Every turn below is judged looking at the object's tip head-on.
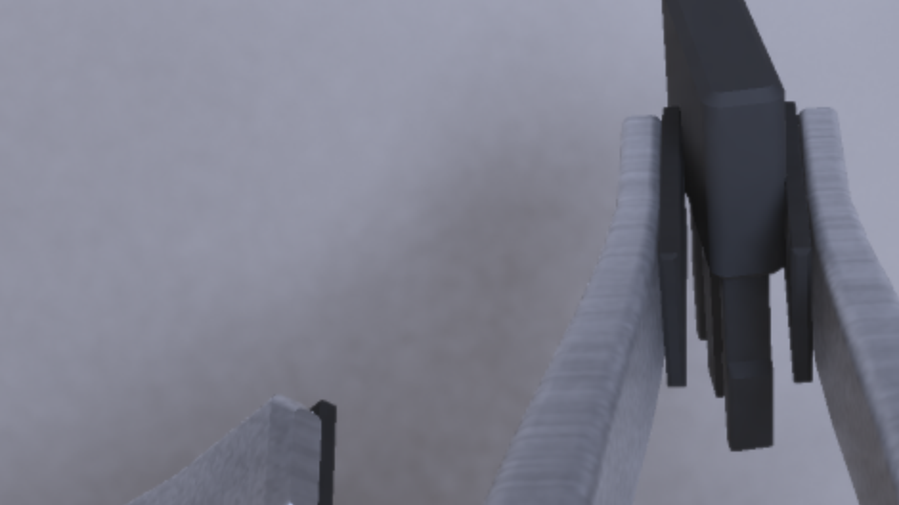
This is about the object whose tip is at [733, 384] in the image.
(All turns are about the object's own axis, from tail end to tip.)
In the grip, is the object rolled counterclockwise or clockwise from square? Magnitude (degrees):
9° clockwise
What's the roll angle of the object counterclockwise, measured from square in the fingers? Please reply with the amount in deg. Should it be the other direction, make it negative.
-9
